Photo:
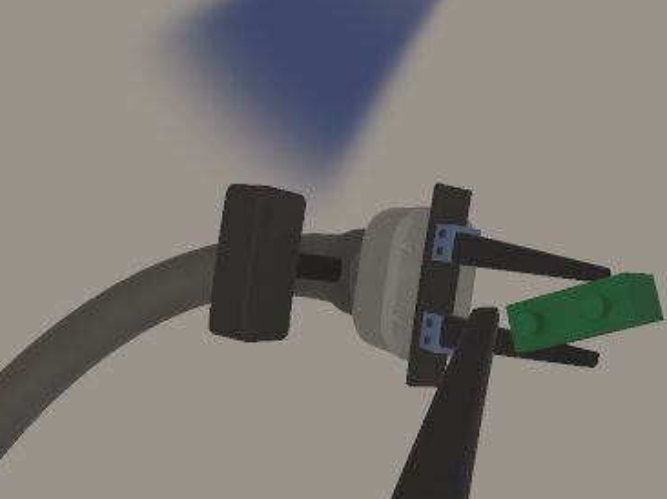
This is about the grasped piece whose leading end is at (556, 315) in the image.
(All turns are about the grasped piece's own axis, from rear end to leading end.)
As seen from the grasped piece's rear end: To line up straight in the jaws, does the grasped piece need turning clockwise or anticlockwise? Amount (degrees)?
anticlockwise, 22°
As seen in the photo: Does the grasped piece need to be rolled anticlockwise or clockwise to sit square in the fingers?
clockwise
